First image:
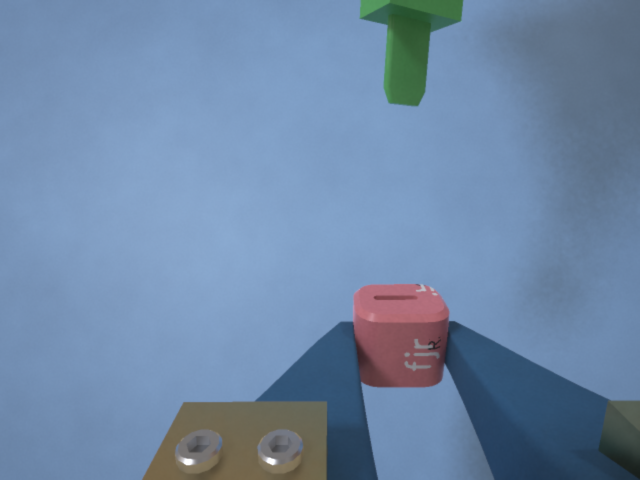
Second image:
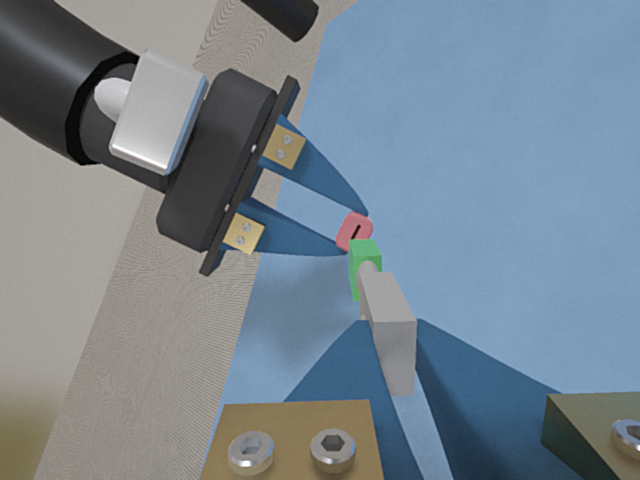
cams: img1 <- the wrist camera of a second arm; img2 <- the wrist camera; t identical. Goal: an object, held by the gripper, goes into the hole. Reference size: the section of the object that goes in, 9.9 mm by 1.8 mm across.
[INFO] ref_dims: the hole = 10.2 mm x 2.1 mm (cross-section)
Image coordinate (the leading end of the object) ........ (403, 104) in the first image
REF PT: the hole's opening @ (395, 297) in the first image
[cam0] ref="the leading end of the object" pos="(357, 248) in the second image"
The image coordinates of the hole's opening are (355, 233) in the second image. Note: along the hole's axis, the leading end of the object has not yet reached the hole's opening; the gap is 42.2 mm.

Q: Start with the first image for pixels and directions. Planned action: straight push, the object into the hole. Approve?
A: Not yet. Tilt the object's back end 9 degrees nearer to the camera, pivoting on its tip. Twist it 28 degrees clockwise, as seen from its back end. Shift the object 2 mm nearer to the camera. Then slide it straight in.
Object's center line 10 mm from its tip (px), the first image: (407, 50)
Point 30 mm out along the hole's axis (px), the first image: (402, 167)
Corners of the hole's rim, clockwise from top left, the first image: (373, 295), (416, 295), (418, 299), (374, 299)
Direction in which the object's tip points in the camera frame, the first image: [-0.04, 0.98, 0.20]
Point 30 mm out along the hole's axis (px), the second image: (354, 242)
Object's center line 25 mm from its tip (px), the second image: (363, 267)
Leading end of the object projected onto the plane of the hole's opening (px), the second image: (358, 234)
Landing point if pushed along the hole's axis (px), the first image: (394, 294)
